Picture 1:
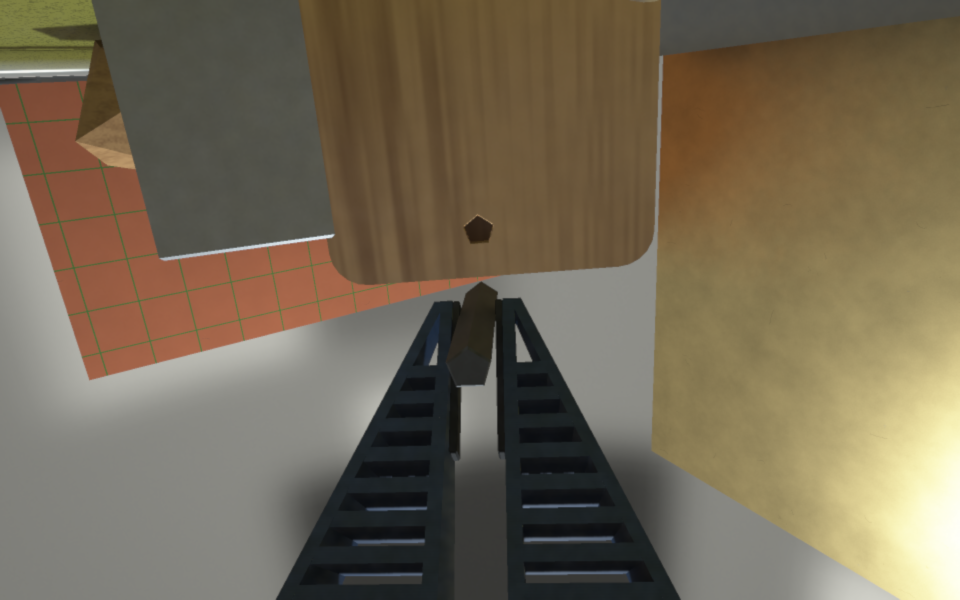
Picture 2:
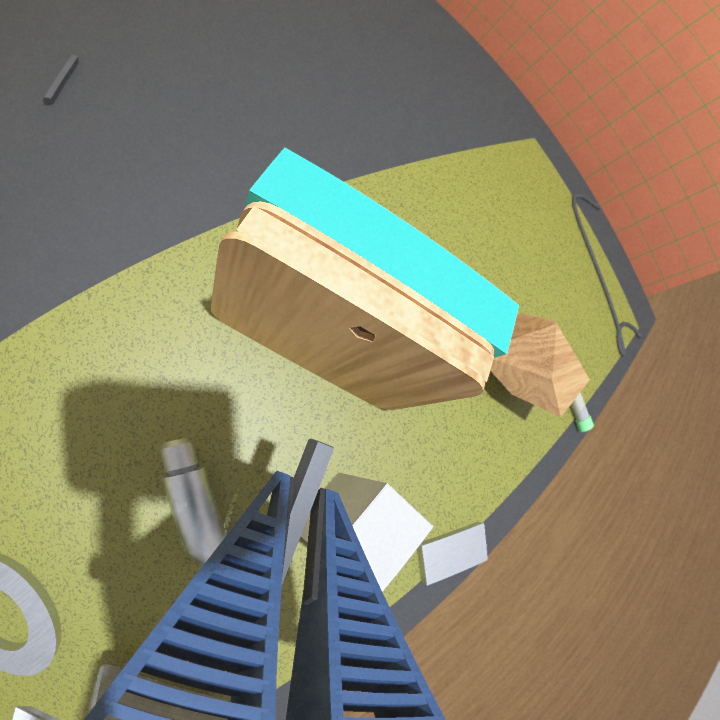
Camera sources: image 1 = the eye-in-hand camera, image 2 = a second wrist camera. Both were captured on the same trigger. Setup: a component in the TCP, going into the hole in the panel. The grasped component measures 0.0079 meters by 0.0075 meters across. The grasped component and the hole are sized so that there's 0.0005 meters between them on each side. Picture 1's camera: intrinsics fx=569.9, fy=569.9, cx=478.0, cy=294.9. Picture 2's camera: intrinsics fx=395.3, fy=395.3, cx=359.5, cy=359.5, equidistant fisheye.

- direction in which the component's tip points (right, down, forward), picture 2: [0.34, -0.90, 0.28]
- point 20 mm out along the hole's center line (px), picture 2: (338, 388)
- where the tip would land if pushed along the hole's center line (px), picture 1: (479, 256)
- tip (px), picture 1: (482, 297)
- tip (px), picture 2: (323, 443)
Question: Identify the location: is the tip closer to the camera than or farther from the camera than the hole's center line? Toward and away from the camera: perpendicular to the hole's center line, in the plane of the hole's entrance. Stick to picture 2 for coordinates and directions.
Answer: closer
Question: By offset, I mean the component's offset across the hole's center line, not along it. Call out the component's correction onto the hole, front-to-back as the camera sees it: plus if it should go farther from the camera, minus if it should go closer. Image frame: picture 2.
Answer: +7.8 mm
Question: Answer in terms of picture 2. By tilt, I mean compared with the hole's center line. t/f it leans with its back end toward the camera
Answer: false
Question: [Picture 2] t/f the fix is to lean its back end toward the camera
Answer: true
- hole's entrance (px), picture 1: (478, 230)
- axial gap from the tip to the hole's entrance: 38.4 mm
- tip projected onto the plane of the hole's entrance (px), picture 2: (374, 327)
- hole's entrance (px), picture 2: (362, 333)
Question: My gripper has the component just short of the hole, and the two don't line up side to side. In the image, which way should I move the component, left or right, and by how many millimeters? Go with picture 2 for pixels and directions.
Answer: Left, 2.5 mm
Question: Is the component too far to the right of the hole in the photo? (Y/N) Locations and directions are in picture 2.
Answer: Y
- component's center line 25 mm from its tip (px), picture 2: (291, 525)
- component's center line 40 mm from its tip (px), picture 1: (470, 360)
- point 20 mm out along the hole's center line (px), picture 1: (479, 246)
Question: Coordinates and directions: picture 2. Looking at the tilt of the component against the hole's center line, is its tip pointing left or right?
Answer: left
